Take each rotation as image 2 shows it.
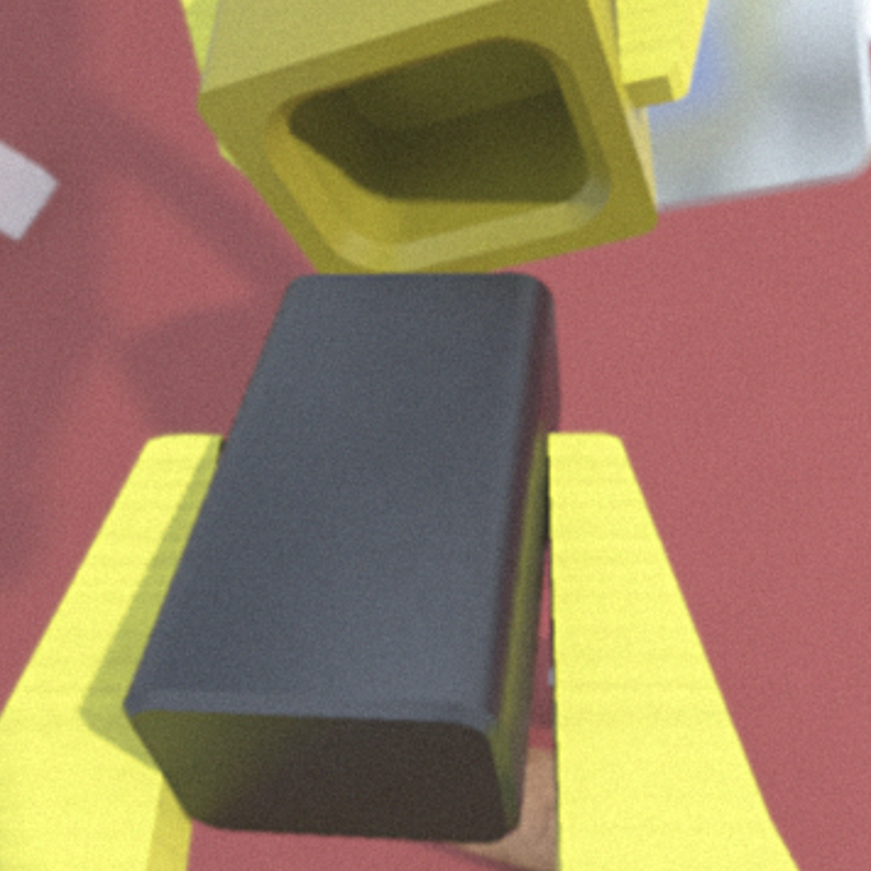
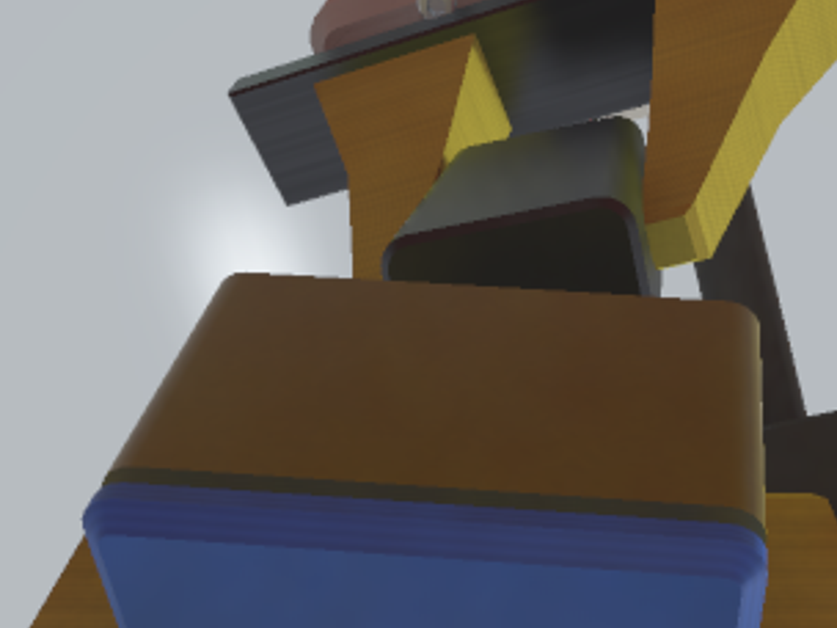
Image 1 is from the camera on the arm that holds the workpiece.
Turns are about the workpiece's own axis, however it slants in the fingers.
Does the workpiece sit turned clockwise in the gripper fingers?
Yes

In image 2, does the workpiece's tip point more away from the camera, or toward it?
Toward

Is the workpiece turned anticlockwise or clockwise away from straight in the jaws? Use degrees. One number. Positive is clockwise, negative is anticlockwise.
5
